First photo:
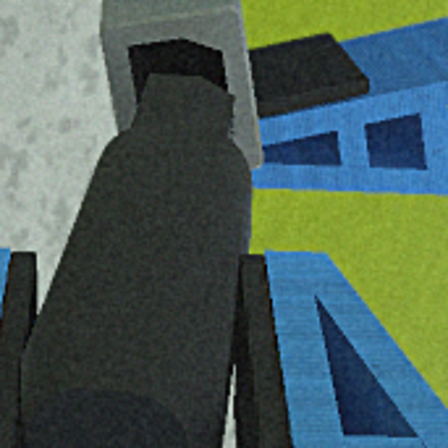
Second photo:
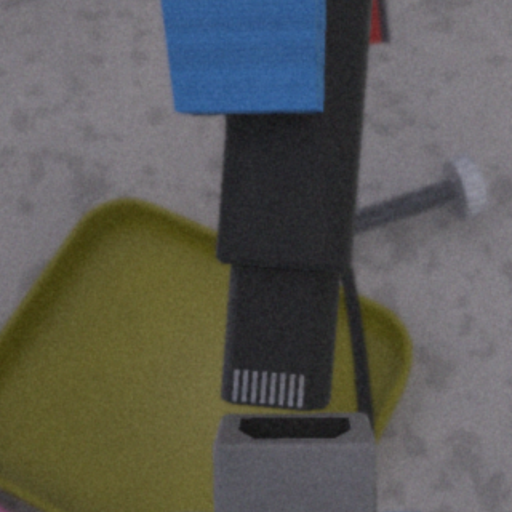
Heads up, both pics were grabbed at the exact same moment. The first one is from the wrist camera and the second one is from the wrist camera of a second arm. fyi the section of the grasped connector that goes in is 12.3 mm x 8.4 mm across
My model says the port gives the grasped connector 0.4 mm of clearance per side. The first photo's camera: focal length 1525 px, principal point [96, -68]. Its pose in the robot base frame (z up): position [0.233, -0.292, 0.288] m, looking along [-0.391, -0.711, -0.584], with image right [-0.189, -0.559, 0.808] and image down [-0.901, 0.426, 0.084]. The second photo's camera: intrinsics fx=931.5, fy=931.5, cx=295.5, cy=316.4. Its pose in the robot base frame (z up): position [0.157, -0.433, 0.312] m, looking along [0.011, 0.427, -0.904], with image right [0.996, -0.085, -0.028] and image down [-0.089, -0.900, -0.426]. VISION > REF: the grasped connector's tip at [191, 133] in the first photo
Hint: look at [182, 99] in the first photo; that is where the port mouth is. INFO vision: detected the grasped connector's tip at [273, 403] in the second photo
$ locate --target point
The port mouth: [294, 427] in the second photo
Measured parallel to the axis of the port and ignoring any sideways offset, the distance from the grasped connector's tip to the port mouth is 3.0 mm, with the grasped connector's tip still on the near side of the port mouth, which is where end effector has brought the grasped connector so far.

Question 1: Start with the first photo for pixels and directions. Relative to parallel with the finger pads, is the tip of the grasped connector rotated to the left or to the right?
Right
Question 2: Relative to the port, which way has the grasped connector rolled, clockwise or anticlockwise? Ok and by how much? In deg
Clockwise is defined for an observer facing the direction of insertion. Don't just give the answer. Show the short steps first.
Across its tip, its midline runs from [149, 131] to [234, 136]
Matched to the port, that would run from [149, 137] to [233, 129]
So it's rolled about 9° clockwise
So: 9° clockwise
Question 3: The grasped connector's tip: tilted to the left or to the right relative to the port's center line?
Right
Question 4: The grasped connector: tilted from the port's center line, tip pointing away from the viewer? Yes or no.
Yes
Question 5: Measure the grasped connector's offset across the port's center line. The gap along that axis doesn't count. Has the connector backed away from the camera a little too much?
Yes
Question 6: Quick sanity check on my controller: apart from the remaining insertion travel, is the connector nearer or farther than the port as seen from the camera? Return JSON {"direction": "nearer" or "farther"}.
{"direction": "farther"}
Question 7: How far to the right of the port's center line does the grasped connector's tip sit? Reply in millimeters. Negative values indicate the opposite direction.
0.6
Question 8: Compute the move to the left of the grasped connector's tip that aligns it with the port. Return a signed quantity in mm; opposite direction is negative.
0.6
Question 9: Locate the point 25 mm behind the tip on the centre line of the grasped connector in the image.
[161, 251]
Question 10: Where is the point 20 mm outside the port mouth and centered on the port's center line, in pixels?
[188, 197]
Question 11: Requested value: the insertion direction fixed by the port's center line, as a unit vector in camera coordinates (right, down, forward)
[0.03, -0.33, 0.94]
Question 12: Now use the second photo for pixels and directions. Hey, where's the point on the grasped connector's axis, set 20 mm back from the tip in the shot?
[287, 231]
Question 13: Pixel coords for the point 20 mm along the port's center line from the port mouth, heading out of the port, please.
[293, 256]
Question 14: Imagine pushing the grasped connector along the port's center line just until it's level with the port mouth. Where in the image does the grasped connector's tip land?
[273, 428]
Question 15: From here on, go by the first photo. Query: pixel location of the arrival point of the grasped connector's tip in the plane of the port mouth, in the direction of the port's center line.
[190, 120]
